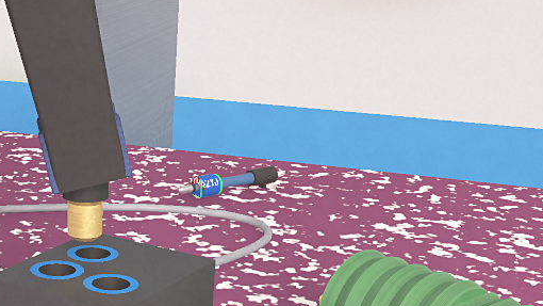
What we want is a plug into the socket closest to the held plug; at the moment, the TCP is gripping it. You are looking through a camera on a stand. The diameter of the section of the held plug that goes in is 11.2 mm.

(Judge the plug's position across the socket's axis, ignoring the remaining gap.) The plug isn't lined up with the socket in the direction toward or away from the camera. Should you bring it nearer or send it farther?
Farther
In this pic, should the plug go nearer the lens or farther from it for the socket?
Farther
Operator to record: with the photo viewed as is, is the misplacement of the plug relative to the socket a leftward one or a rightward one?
Leftward
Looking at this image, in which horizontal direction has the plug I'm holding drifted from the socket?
To the left.
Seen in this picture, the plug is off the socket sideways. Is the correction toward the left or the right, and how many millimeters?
Toward the right, 2.8 mm
